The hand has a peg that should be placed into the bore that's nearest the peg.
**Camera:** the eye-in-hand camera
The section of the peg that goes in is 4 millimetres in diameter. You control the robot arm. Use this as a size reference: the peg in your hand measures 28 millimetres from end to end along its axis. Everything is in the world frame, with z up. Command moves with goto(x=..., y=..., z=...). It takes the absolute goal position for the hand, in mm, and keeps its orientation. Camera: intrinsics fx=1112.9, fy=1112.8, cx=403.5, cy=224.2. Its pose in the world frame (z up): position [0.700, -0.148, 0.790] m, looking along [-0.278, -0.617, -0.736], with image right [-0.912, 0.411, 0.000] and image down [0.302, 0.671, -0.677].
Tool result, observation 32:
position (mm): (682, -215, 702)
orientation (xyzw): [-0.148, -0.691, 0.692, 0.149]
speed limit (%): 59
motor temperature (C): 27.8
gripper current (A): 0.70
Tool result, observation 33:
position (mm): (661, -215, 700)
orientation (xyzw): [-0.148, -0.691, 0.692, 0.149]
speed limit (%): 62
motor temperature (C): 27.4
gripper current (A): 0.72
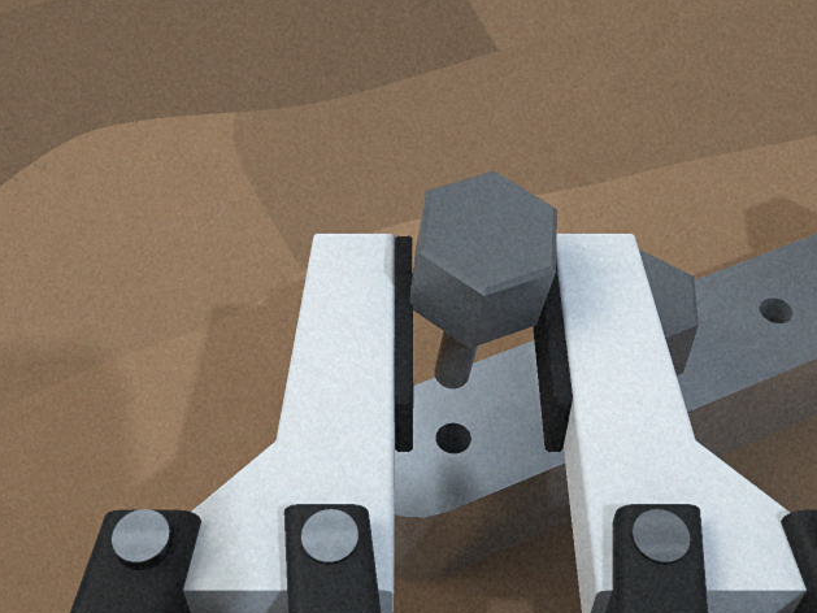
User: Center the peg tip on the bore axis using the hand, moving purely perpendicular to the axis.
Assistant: goto(x=661, y=-214, z=700)
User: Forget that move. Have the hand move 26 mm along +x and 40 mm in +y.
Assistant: goto(x=687, y=-175, z=700)
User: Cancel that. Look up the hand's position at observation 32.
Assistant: (682, -215, 702)
